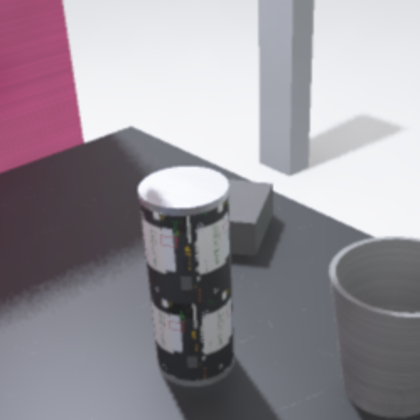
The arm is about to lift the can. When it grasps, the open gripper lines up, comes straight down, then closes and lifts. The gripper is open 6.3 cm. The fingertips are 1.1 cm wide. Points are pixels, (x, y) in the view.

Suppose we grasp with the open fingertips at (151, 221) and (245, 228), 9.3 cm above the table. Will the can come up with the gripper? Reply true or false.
false
